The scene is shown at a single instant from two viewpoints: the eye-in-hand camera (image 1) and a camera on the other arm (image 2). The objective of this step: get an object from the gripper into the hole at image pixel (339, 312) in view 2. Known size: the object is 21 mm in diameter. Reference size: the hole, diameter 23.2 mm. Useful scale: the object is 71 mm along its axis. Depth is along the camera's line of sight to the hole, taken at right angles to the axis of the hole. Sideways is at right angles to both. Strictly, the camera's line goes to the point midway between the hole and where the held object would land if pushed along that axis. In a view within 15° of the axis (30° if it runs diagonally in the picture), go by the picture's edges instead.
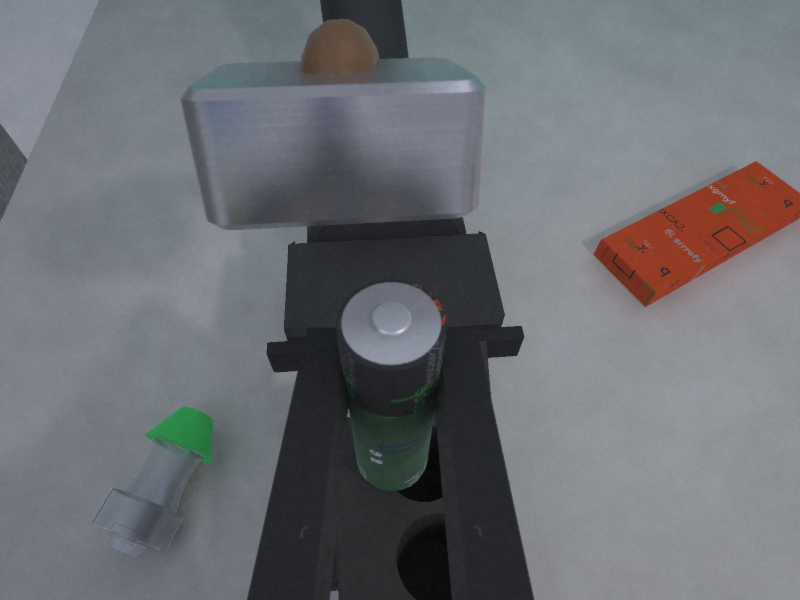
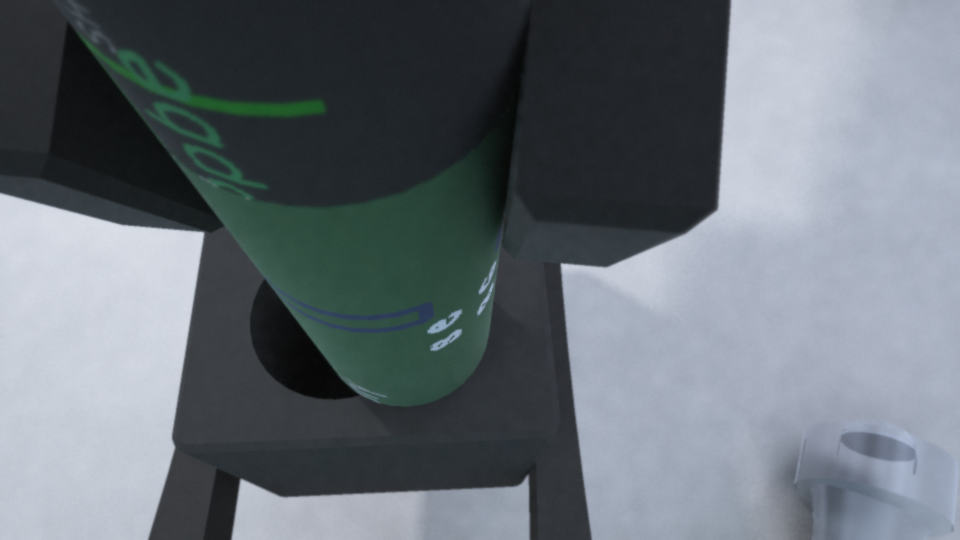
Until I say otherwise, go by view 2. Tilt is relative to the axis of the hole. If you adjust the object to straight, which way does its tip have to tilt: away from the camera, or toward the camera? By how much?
Toward the camera, 3 degrees
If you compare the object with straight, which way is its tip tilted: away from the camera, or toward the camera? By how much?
Away from the camera, 3 degrees
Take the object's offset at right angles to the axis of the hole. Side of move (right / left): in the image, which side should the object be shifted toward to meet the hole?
Left
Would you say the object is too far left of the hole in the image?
No
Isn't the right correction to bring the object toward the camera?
No
